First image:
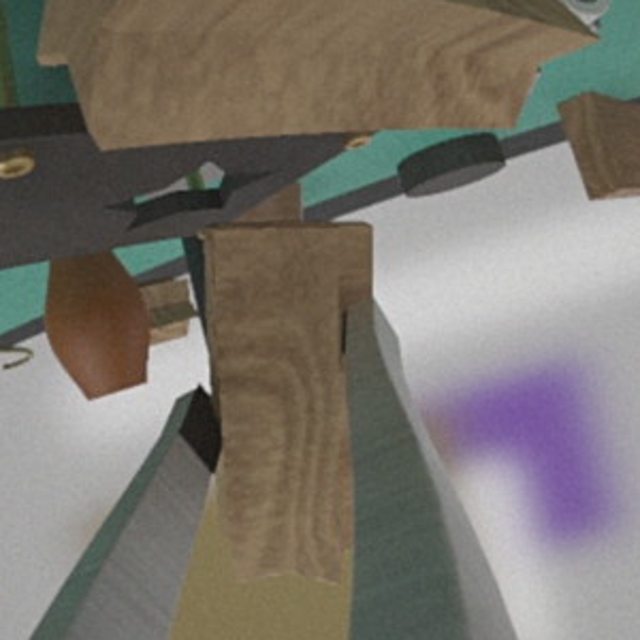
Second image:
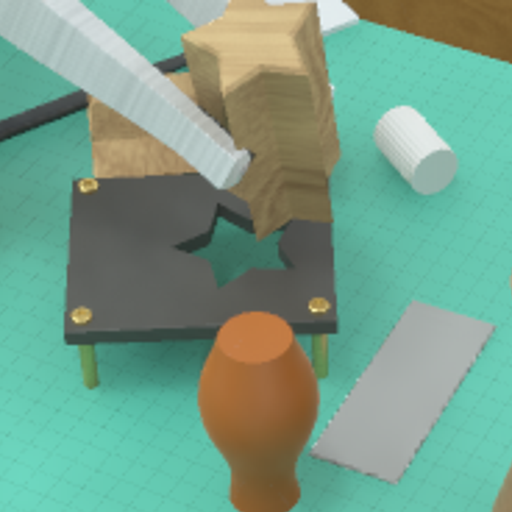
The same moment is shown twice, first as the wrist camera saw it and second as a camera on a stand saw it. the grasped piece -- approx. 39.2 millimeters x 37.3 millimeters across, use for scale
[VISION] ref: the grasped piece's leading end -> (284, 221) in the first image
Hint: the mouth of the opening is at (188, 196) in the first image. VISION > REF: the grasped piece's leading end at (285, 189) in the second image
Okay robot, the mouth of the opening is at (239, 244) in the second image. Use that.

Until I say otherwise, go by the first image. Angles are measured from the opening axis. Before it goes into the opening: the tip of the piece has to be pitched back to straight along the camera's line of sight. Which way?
Away from the lens
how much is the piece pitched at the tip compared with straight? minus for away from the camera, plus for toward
+13°
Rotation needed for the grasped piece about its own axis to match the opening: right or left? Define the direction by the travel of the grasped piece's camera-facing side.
left
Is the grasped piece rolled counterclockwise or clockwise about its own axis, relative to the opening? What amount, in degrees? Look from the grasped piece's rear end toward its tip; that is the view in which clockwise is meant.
clockwise, 9 degrees
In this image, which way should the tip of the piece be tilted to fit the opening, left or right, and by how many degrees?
Left, 15 degrees
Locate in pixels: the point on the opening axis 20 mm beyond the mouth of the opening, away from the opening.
(213, 282)
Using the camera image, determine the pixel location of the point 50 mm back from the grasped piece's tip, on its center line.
(289, 440)
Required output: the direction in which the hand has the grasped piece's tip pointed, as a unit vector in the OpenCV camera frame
[0.00, -0.98, -0.19]
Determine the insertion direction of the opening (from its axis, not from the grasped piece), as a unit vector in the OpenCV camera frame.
[-0.30, -0.96, -0.02]
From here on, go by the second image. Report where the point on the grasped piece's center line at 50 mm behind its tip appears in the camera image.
(265, 96)
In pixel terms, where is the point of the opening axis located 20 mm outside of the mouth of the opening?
(236, 193)
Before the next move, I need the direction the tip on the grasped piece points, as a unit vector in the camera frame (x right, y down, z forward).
[0.10, 0.33, 0.94]
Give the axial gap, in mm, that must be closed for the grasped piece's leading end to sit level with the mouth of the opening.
12 mm
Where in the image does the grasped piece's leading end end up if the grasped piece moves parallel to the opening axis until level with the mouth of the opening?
(286, 219)
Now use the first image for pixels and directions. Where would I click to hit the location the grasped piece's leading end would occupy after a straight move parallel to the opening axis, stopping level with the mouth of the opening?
(269, 172)
